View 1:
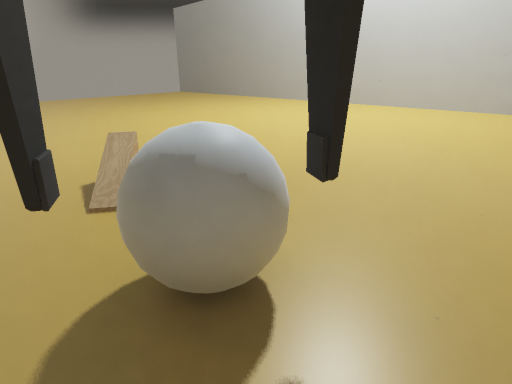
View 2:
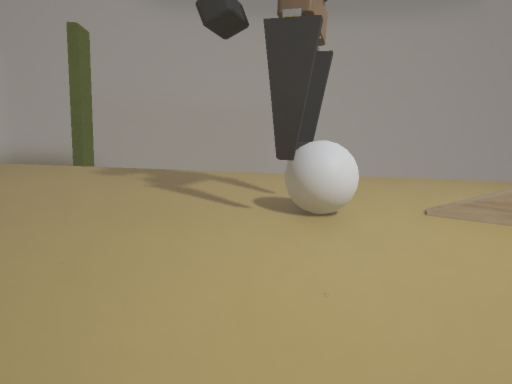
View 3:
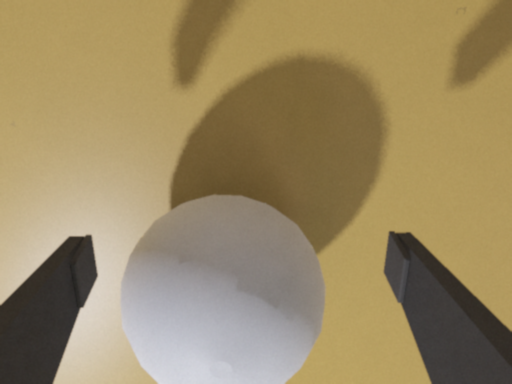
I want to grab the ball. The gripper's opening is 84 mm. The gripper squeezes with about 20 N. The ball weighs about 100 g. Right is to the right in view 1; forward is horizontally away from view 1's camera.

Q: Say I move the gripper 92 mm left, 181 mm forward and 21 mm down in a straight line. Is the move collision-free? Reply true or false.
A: false
